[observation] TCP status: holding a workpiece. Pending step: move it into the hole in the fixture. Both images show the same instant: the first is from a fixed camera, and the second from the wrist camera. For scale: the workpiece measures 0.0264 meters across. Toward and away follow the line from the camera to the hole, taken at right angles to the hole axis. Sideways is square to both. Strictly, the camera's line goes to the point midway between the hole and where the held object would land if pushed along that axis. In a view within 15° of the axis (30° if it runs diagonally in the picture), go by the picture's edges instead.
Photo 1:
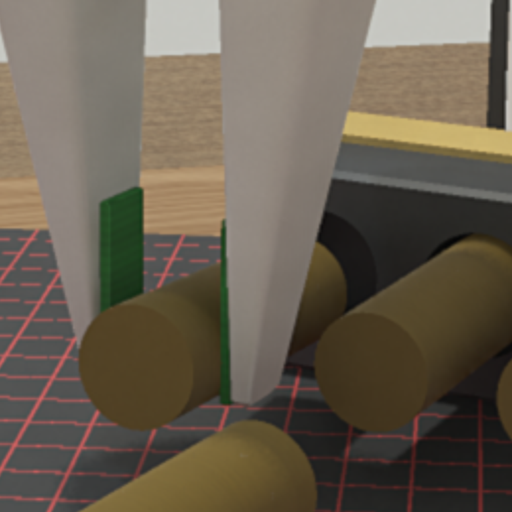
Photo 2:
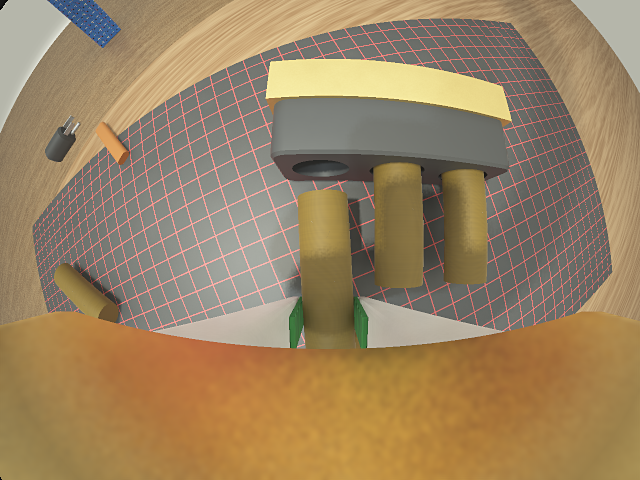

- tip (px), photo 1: [295, 289]
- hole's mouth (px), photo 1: [319, 270]
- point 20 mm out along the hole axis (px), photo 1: [282, 292]
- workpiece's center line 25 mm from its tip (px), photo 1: [252, 311]
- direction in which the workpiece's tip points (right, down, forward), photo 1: [0.39, -0.14, 0.91]
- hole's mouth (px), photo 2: [320, 169]
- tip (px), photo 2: [322, 196]
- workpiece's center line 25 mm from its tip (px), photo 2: [324, 243]
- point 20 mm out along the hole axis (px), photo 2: [320, 205]
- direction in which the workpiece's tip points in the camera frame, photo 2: [-0.05, -1.00, 0.08]
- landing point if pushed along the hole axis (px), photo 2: [322, 169]
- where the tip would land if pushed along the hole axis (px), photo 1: [323, 273]
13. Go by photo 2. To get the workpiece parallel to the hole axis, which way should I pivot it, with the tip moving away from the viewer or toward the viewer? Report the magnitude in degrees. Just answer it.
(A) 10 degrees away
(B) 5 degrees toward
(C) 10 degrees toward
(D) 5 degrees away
B
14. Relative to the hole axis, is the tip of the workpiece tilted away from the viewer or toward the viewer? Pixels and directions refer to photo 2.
away
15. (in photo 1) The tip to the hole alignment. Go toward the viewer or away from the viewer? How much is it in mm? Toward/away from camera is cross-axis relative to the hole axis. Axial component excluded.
0.5 mm away
